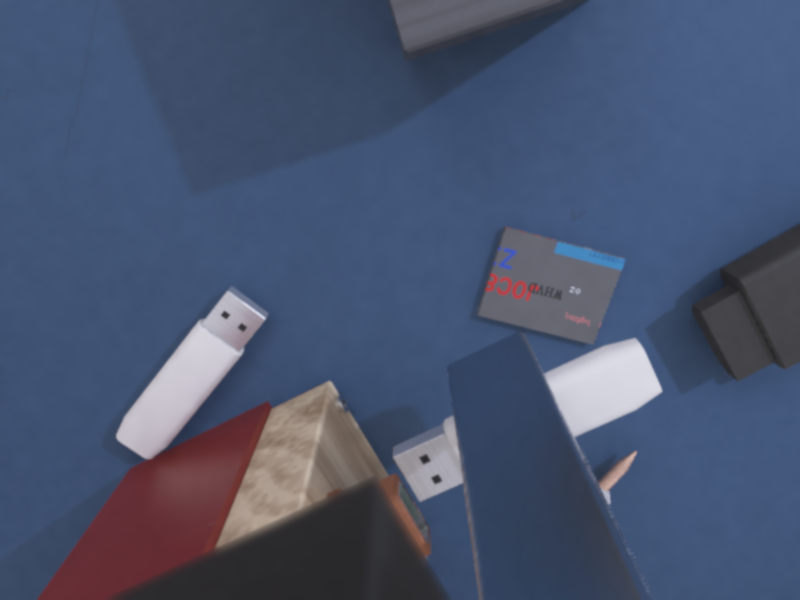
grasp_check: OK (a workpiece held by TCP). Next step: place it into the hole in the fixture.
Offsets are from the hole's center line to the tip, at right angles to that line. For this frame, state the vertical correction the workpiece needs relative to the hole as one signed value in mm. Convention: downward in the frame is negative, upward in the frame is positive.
-8 mm
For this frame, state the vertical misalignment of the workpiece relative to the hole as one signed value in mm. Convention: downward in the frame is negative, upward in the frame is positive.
+8 mm
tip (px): [406, 474]
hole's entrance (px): [413, 512]
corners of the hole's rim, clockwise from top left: [399, 482], [427, 527], [428, 543], [399, 496]
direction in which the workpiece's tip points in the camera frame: [-0.89, 0.44, 0.15]
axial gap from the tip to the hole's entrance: 2 mm
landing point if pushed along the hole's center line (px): [399, 477]
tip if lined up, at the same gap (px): [421, 509]
